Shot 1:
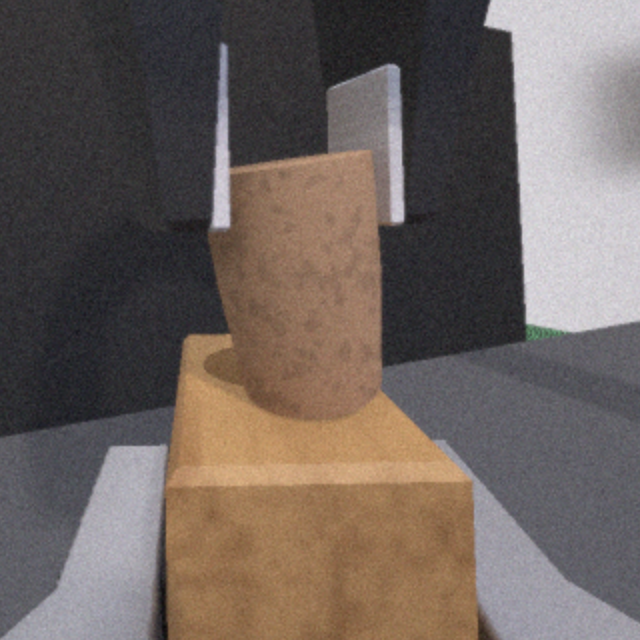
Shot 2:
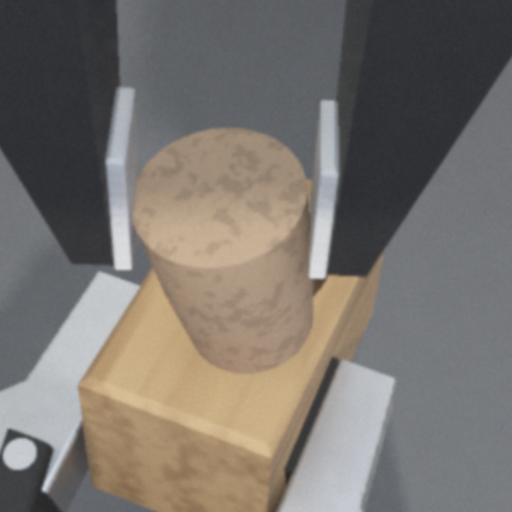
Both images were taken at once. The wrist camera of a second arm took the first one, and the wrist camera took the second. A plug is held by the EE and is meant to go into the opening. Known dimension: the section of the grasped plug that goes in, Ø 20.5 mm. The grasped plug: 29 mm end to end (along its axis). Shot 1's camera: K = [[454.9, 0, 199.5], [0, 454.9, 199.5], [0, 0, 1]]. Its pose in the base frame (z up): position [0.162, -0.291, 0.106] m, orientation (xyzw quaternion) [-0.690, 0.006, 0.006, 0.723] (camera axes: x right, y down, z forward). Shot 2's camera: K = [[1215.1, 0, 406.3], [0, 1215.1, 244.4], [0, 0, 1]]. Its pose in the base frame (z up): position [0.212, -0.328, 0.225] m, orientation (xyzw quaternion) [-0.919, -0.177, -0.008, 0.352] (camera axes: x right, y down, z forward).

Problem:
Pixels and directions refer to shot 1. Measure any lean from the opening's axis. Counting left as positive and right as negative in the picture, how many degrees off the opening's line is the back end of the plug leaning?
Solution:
6°
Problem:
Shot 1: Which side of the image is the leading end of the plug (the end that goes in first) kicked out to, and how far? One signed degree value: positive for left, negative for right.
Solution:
-6°
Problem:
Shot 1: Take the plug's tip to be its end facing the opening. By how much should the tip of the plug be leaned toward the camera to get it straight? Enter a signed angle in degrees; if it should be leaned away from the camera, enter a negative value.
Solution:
8°
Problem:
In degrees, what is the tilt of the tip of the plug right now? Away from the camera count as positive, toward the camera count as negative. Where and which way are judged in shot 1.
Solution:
+8°
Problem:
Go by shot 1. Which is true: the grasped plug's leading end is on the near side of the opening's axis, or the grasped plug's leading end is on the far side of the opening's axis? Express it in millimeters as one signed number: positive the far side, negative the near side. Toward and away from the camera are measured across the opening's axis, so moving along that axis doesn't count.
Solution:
-11.5
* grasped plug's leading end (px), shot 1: [310, 379]
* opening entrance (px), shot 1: [268, 363]
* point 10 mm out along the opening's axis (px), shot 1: [266, 300]
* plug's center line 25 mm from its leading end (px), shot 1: [285, 192]
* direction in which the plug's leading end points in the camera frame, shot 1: [0.15, 0.98, 0.09]
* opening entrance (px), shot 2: [261, 257]
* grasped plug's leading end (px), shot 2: [251, 319]
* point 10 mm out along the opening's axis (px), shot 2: [264, 213]
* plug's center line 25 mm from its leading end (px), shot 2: [223, 213]
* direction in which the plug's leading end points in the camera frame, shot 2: [0.03, 0.58, 0.81]
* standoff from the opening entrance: 1.9 mm
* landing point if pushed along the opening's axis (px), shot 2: [250, 327]
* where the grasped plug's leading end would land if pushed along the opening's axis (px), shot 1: [310, 394]
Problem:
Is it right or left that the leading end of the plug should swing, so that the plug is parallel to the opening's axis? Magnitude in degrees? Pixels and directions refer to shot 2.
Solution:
left, 10 deg
